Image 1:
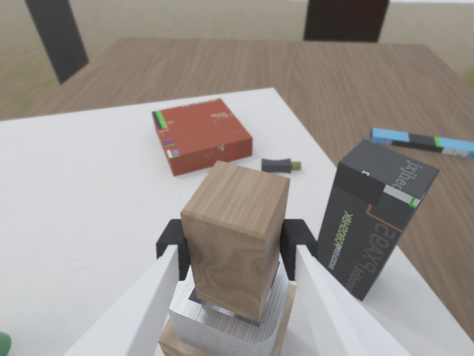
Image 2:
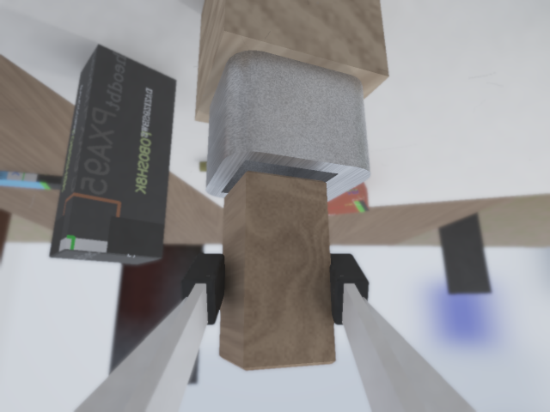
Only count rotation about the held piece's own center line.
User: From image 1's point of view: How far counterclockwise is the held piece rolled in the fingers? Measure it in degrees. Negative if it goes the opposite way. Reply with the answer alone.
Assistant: -21.9
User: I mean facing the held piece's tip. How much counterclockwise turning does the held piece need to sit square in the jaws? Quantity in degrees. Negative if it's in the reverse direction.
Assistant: -21.9
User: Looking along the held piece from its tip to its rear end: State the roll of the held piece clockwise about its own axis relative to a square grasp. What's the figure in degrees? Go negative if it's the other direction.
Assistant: -21.9
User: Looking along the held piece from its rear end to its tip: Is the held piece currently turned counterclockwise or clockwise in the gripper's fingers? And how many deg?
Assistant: Clockwise, 21.9 deg
